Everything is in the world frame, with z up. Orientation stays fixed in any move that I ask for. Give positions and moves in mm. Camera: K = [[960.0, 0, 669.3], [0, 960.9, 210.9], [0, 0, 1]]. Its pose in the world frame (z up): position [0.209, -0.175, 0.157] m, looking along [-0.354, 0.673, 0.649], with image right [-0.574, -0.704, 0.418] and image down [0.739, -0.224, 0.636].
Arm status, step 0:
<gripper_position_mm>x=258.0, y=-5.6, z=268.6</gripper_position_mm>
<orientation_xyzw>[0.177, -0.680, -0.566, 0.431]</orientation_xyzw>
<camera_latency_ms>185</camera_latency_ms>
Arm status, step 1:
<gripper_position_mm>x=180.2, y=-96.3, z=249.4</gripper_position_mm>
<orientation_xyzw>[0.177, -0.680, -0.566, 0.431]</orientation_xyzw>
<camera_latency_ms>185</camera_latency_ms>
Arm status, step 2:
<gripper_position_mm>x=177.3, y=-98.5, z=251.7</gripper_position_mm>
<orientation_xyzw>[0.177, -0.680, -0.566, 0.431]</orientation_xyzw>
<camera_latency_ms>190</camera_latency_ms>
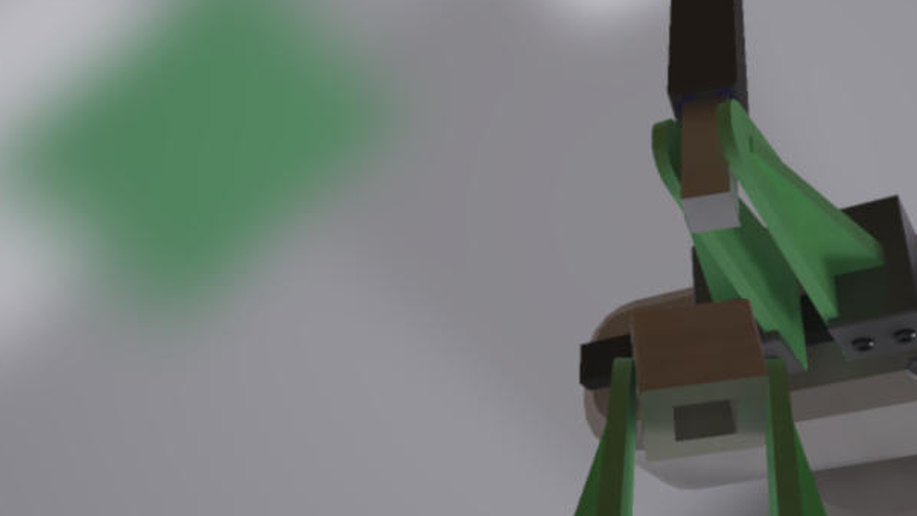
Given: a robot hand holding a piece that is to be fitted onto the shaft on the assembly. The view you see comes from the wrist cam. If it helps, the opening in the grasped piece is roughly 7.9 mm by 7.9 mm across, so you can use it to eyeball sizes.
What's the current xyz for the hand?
x=177.3, y=-98.5, z=251.7

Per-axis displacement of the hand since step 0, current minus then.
x=-80.7, y=-92.9, z=-16.9

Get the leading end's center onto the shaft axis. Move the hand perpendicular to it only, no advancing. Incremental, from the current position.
x=-2.2, y=-2.8, z=-1.3
